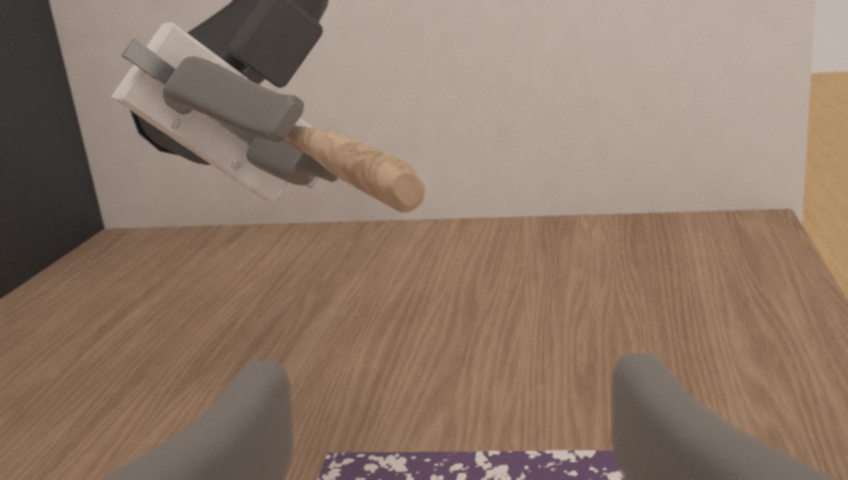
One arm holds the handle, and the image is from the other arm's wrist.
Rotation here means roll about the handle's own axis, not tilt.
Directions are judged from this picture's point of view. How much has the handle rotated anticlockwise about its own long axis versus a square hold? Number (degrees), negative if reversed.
-15
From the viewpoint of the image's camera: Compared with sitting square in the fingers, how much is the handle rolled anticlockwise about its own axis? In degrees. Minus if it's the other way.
-15
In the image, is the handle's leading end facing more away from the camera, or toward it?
Toward
